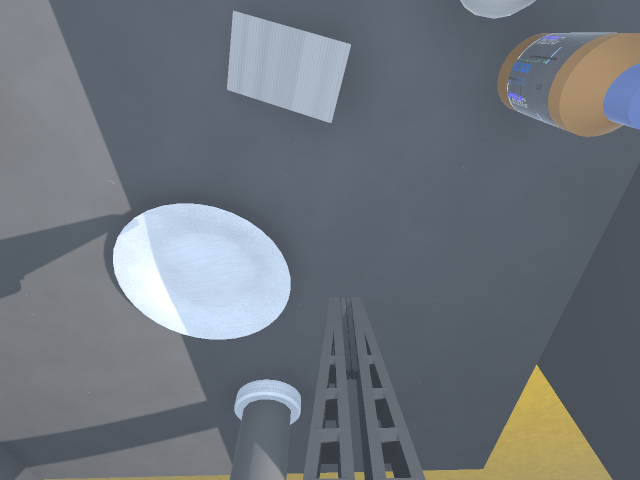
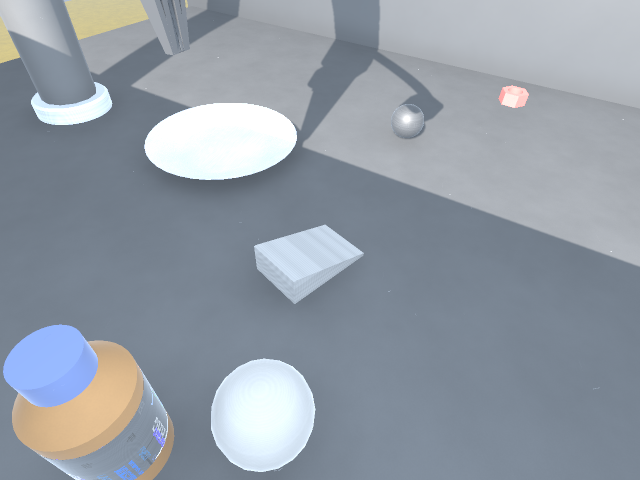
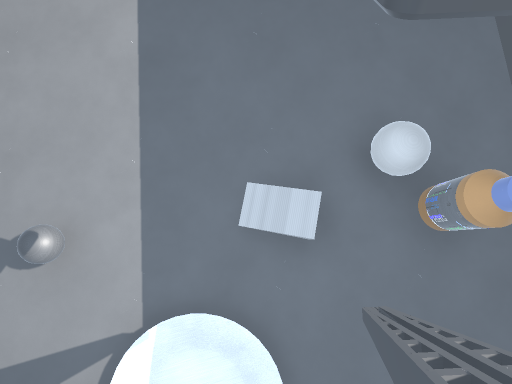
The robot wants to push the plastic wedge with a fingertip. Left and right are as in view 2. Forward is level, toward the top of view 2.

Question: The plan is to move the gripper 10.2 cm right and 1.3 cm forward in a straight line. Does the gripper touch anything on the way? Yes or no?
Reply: No
